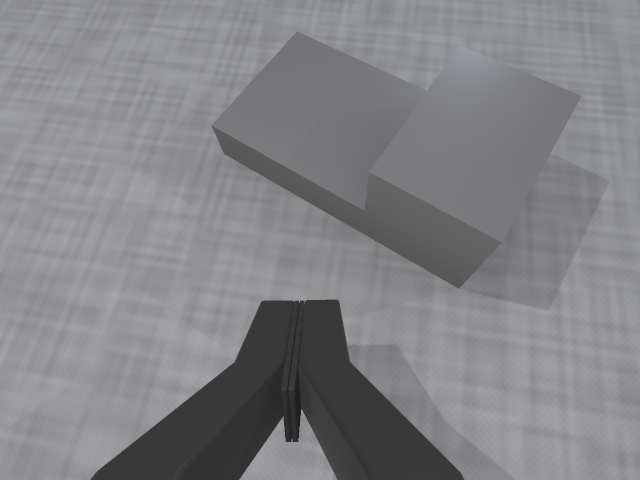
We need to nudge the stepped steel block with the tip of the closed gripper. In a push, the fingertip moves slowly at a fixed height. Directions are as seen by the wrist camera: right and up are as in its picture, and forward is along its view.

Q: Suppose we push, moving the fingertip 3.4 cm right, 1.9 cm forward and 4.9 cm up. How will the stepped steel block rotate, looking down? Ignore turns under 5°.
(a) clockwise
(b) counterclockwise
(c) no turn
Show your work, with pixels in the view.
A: The push goes from (301, 322) to (411, 156).
In the view, it goes mostly up.
The center of mass is at (398, 151). Projected to the push's height, it's at (403, 131).
The push's line passes right of the center of mass.
Pushing up, right of the center of mass, turns it counterclockwise.
Answer: b

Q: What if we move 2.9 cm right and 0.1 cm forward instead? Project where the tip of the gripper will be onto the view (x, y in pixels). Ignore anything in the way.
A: (406, 322)
